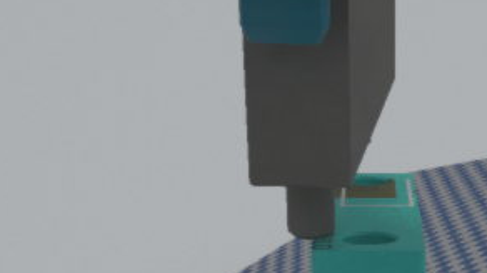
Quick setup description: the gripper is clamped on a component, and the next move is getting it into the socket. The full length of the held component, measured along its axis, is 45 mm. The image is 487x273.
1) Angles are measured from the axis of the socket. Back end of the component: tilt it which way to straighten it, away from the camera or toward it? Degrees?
Away from the camera, 7°
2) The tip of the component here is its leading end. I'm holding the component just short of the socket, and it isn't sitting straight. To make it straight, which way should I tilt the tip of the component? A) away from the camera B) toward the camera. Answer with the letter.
B
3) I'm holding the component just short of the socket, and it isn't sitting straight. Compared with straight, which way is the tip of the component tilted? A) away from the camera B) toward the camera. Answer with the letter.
A
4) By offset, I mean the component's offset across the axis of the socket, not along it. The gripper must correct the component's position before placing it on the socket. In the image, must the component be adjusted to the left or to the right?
To the right
